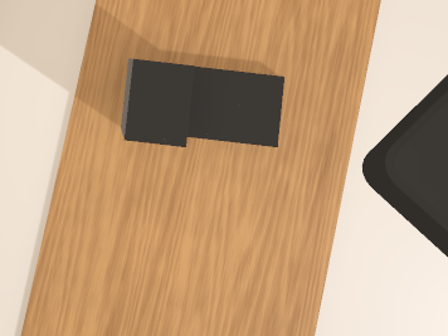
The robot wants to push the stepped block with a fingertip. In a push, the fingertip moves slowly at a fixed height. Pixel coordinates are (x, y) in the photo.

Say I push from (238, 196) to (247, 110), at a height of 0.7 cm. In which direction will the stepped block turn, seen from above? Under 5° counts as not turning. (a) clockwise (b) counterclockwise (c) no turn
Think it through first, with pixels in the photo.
In the photo, it goes mostly up.
The center of mass is at (173, 100).
The push's line passes right of the center of mass.
Pushing up, right of the center of mass, turns it counterclockwise.
Answer: b
